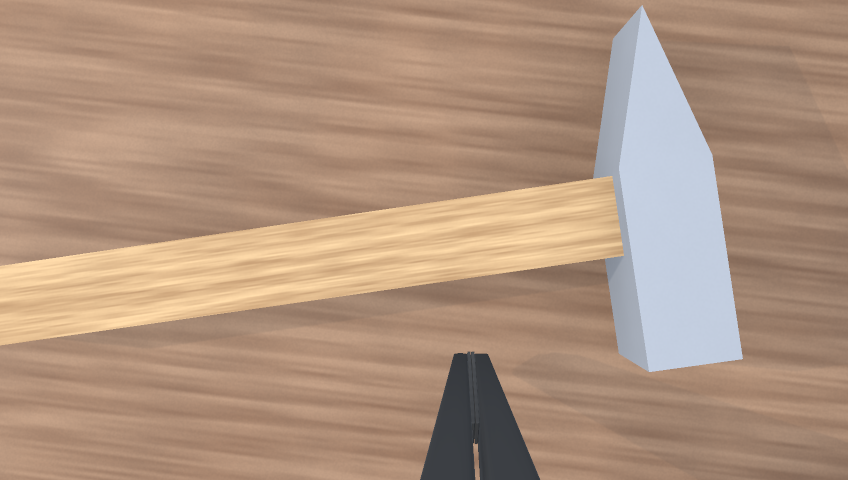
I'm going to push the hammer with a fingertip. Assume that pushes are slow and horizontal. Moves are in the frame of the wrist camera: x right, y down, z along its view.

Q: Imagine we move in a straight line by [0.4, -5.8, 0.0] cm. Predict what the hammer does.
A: It slides, and turns clockwise by about 35° (seen from above).
